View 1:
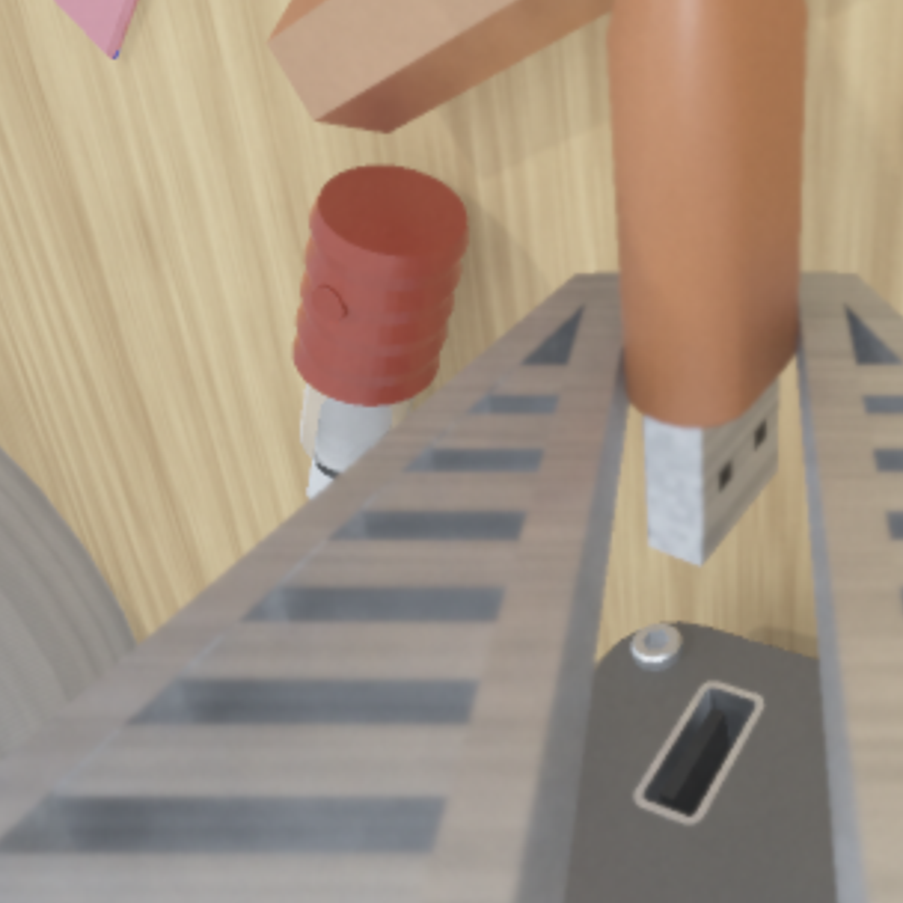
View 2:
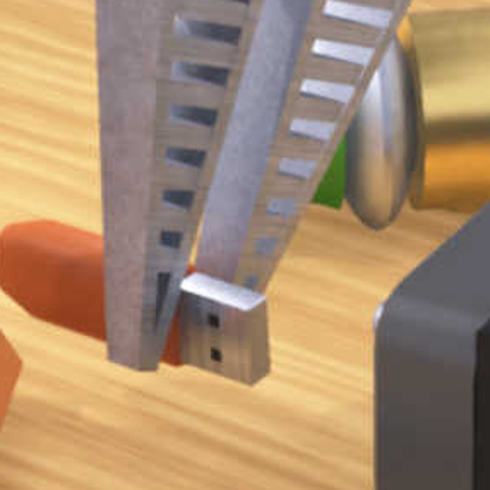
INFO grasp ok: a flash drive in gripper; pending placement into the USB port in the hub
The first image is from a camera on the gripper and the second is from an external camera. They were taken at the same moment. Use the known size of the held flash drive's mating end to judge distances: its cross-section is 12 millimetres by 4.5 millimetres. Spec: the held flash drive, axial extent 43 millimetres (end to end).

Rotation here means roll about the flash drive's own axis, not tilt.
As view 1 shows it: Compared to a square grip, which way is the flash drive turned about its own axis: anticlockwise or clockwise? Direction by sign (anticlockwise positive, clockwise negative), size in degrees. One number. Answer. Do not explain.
-28

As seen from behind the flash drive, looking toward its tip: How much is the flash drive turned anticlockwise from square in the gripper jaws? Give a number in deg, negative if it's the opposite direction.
-28
